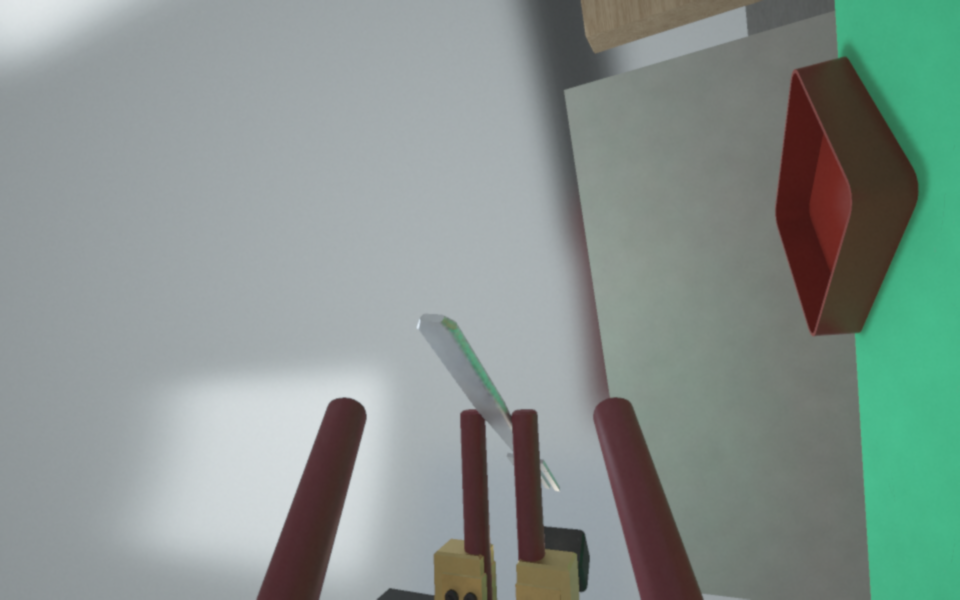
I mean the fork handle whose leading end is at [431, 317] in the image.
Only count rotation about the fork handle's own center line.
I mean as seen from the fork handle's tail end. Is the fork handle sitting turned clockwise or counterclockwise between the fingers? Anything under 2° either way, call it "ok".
Counterclockwise
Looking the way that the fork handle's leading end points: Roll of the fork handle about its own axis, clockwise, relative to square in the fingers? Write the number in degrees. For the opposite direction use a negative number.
-9
